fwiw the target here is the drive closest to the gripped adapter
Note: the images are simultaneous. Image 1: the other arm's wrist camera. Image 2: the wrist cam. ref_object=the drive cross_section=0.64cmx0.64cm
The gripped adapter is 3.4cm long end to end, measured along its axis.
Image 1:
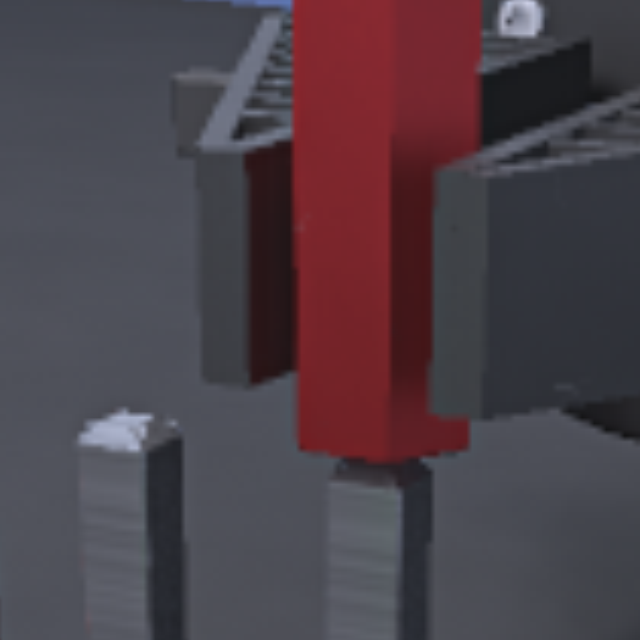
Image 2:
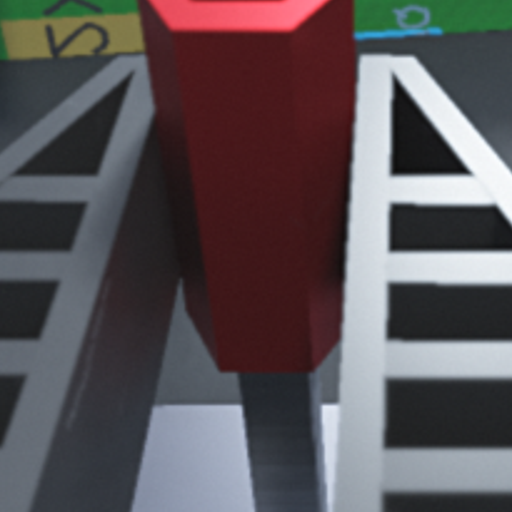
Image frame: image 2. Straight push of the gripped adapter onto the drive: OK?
Yes. It's lined up and straight, so push it straight on.
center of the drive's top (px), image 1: (380, 456)
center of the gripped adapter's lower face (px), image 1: (380, 438)
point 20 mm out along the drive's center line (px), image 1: (383, 190)
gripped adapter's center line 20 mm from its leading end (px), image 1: (383, 171)
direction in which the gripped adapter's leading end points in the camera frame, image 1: [-0.03, 0.90, 0.43]
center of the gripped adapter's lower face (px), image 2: (274, 313)
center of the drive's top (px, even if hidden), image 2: (275, 326)
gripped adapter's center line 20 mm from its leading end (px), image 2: (257, 130)
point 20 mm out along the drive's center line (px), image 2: (259, 145)
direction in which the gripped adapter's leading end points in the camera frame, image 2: [0.00, 0.82, 0.57]
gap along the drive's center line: 1 mm
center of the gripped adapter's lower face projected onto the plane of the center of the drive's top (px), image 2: (275, 325)
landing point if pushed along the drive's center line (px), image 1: (380, 456)
